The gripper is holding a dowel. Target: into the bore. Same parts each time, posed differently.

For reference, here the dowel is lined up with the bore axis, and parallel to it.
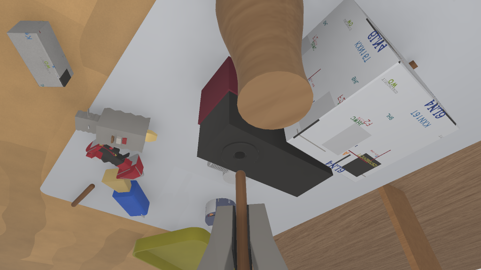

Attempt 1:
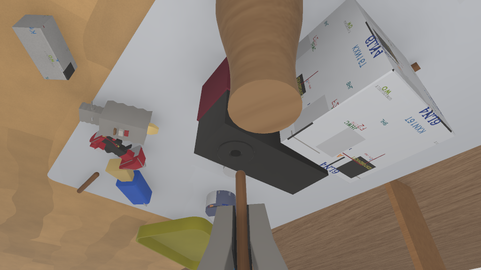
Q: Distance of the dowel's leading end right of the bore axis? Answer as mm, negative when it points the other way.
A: 2.9
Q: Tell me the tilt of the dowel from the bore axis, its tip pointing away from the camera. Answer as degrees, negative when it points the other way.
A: 2
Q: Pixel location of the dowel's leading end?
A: [240, 171]
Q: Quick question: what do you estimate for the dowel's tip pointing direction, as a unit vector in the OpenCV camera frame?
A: [-0.03, -0.73, 0.68]

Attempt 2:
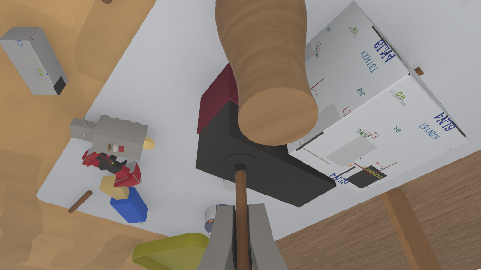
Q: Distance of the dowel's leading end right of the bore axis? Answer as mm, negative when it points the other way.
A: 0.0
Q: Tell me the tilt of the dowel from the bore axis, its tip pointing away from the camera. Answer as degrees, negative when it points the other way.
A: 0
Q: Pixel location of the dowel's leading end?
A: [240, 171]
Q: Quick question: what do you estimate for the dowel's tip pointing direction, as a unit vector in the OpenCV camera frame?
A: [-0.03, -0.73, 0.68]

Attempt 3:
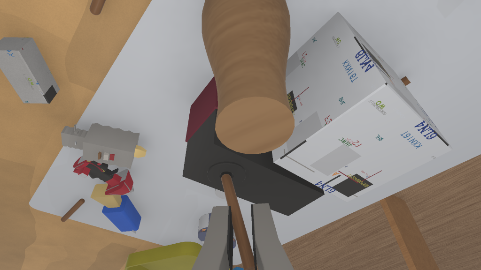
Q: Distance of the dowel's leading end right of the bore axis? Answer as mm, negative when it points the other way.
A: -0.7
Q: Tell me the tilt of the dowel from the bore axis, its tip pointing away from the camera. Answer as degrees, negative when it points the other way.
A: 4
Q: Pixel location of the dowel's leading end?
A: [225, 175]
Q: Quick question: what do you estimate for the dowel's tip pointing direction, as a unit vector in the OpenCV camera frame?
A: [-0.24, -0.65, 0.72]

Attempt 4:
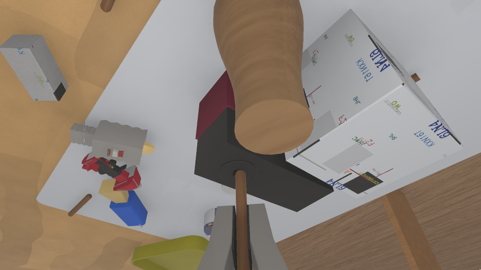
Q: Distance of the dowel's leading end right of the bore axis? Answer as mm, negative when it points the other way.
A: 1.2
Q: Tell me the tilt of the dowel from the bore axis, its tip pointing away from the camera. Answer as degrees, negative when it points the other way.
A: 0
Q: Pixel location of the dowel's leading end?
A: [240, 171]
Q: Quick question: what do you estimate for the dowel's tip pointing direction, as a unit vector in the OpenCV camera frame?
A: [-0.03, -0.73, 0.68]

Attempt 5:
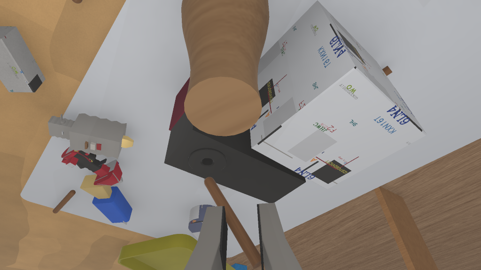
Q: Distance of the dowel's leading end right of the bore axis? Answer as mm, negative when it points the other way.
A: 0.5
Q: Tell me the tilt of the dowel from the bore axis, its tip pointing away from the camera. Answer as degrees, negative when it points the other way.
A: 6
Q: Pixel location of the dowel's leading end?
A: [207, 178]
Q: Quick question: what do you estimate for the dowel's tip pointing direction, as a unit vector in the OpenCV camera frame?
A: [-0.49, -0.60, 0.63]

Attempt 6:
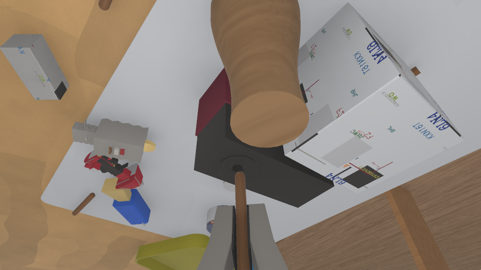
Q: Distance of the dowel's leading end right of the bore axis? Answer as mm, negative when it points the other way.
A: 1.1
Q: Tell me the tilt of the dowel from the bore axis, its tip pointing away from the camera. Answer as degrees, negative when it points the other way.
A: 3
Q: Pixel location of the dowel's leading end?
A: [239, 172]
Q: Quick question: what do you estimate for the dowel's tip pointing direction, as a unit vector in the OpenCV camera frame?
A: [-0.04, -0.69, 0.72]

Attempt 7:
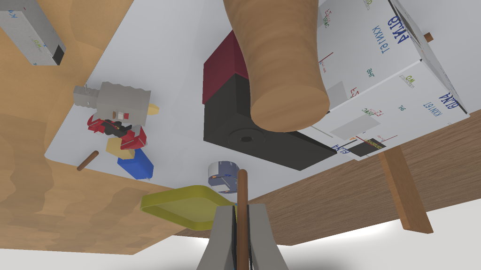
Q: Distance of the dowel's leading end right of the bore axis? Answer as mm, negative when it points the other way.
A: -3.2
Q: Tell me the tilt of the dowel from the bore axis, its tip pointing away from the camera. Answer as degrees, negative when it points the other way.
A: 9
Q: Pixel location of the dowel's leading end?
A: [242, 169]
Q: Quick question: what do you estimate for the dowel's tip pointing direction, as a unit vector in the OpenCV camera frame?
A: [0.00, -0.76, 0.65]
